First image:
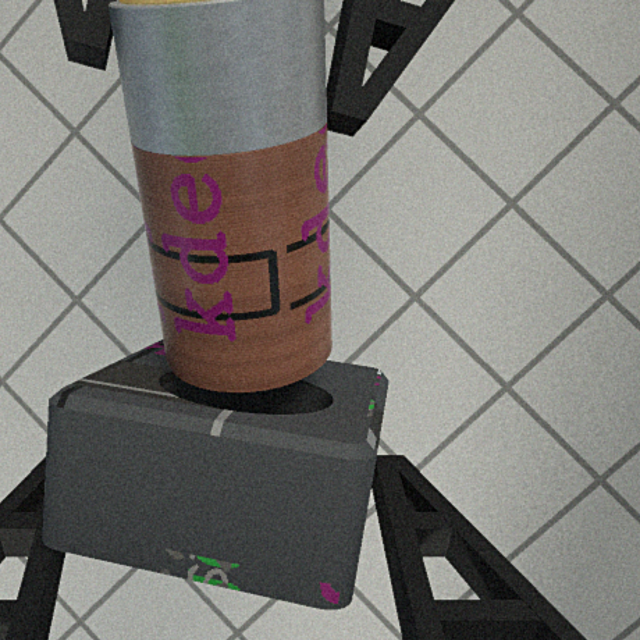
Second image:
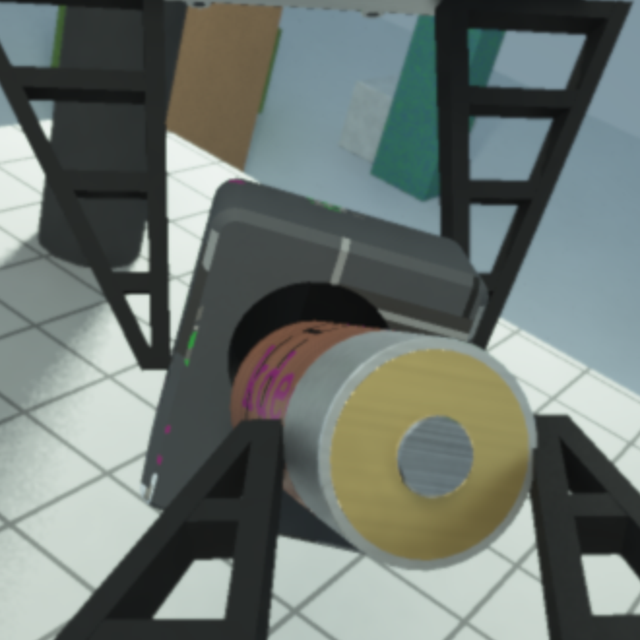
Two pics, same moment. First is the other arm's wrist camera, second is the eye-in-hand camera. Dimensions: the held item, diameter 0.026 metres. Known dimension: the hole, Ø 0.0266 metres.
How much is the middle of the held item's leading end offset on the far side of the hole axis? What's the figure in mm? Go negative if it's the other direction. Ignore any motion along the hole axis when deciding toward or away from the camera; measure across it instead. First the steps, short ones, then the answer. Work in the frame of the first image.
The first image: tip at (248, 349), hole at (246, 388)
The second image: tip at (312, 405), hole at (312, 362)
Let g be the gap along the axis, d the offset away from the first image's camera, and s the offset to the right in the first image
s ≈ -0.3 mm
In the first image it looks 6.1 mm out along the axis: 0.97 g + 0.24 d = 6.1
In the second image it looks 6.6 mm out along the axis: 0.38 g + 0.9 d - 0.21 s = 6.6
Solving: g = 5.0 mm, d = 5.1 mm
So: 5.1
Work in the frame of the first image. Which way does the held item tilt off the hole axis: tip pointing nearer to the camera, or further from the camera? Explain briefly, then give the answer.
If it were straight, the held item would be seen about 79° from end-on
It's seen about 61° from end-on
Its back end leans 79 - 61 = 18° nearer to the camera, so its tip points further from the camera
So: Further
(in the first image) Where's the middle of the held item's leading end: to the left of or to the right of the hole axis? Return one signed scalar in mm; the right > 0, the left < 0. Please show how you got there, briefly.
Tip at (248, 349), hole at (246, 388)
Gap along the axis ≈ 5.0 mm
Pushed straight in, it lands at (245, 380)
Its miss has a component of 1.8 px to the left
Scale that way ≈ 6.44 px/mm
Offset = 1.8 / 6.44 = 0.3 mm
So: -0.3
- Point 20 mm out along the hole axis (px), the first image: (261, 255)
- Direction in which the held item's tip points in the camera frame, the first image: [0.10, 0.83, 0.55]
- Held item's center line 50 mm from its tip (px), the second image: (432, 455)
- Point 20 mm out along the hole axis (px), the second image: (320, 416)
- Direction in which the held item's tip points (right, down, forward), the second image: [-0.32, -0.09, 0.94]
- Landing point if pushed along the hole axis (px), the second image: (311, 392)
